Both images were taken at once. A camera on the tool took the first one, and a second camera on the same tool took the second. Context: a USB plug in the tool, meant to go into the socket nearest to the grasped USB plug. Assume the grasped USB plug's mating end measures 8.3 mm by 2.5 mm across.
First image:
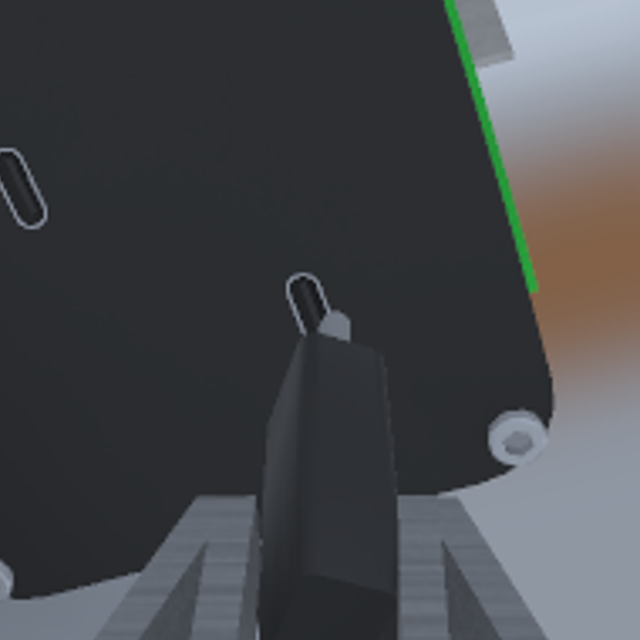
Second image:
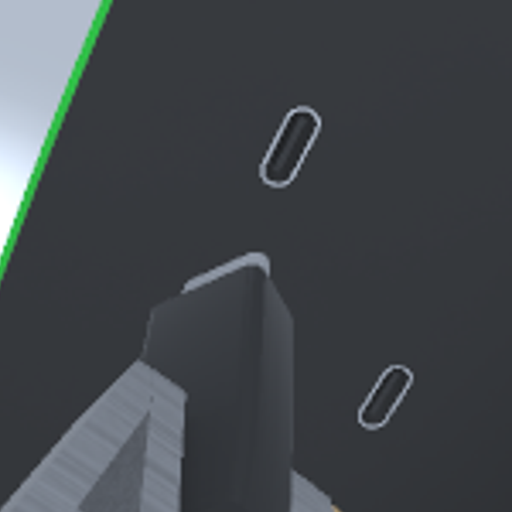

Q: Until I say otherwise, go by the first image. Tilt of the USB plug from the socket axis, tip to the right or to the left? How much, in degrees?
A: 2 deg left

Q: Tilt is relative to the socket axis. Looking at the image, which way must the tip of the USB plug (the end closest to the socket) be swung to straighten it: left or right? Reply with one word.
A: right

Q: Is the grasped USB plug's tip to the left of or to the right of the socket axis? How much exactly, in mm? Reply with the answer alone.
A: 1.5 mm right

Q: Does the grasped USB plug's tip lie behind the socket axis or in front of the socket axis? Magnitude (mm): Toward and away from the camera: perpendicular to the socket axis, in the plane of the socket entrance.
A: 7.1 mm in front

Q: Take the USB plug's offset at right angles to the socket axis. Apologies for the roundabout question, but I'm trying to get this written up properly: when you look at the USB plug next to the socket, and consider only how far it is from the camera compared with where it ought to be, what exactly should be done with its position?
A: Move it farther from the camera

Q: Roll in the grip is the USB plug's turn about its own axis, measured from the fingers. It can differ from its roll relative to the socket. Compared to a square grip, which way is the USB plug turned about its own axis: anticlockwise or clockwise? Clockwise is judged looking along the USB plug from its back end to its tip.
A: clockwise

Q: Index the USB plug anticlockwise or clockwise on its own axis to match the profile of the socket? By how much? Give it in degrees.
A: 38 deg anticlockwise

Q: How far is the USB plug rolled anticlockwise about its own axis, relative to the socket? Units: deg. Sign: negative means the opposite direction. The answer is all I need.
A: -38

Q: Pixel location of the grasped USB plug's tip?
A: (324, 351)

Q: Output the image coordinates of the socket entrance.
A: (312, 312)

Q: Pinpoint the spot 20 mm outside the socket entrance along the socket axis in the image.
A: (303, 410)

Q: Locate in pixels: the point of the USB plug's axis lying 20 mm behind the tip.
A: (325, 480)

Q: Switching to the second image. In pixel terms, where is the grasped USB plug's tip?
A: (226, 276)

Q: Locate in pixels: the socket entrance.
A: (290, 147)

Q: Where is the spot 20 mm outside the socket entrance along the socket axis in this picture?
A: (297, 233)

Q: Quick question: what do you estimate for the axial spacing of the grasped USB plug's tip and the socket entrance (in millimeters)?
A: 21.3

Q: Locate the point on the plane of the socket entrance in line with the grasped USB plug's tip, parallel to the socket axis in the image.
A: (229, 179)

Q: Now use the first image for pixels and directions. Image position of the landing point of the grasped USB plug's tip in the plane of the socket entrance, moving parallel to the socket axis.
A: (331, 252)
